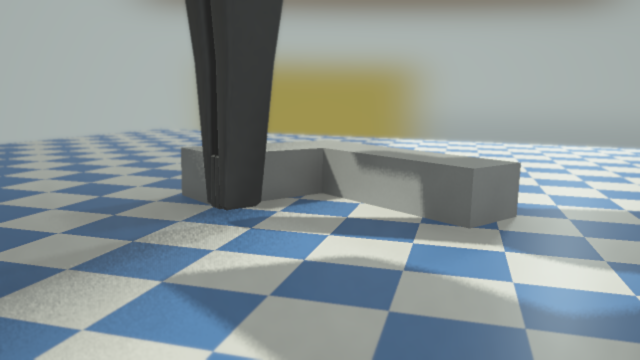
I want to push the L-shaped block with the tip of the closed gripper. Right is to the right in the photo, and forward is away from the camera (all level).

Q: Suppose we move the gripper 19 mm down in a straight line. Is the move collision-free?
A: No.
